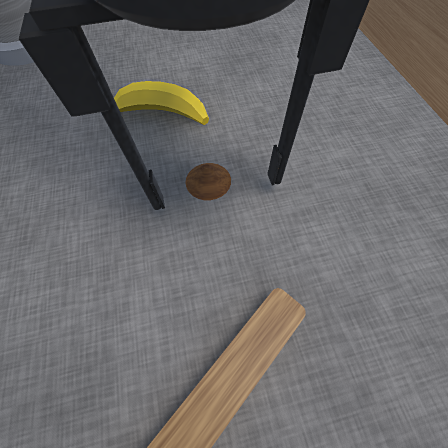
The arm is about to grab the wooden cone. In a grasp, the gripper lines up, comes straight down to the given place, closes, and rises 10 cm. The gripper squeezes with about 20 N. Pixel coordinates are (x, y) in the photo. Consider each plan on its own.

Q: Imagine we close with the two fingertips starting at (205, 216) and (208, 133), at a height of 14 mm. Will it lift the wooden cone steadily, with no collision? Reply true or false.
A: false

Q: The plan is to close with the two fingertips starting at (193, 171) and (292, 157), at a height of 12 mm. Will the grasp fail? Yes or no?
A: Yes
